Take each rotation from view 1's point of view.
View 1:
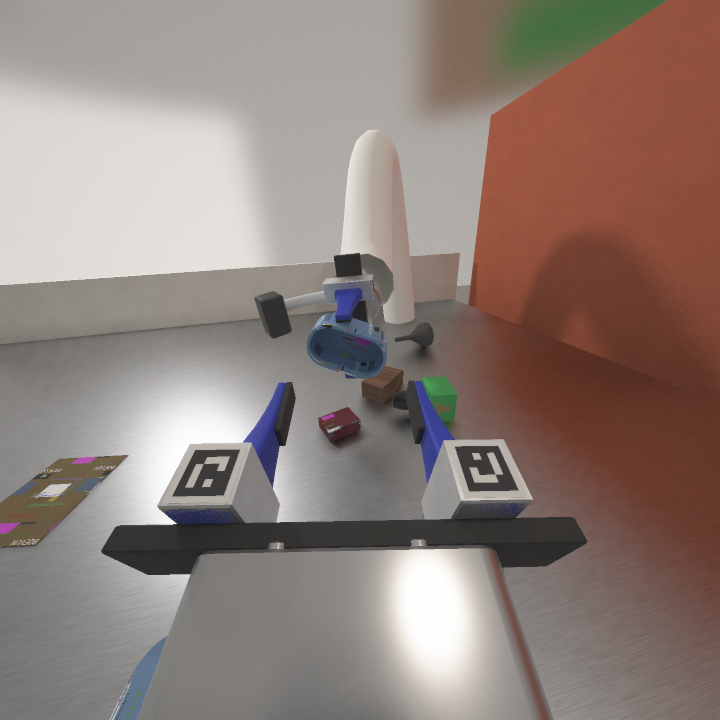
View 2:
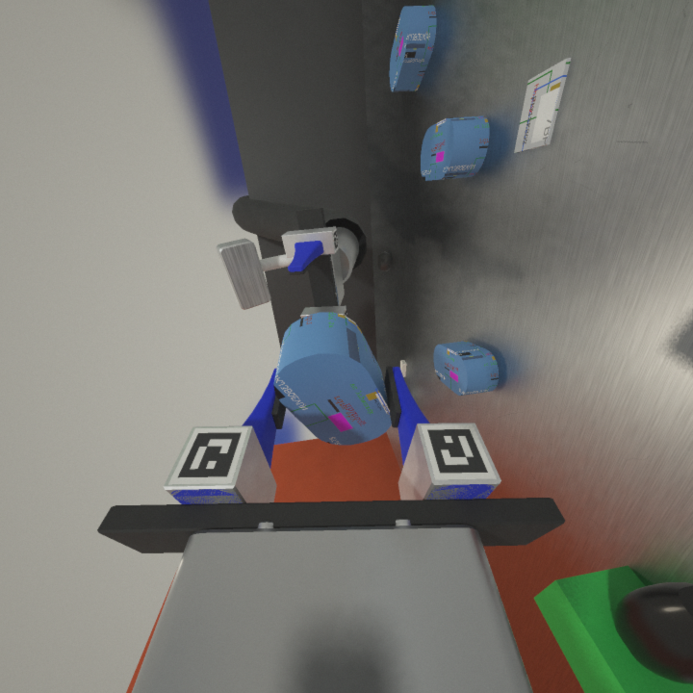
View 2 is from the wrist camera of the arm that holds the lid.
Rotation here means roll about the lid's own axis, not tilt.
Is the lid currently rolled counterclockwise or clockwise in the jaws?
clockwise
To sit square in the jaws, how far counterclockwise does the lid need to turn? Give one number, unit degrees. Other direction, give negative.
24
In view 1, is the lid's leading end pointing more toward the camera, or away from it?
toward
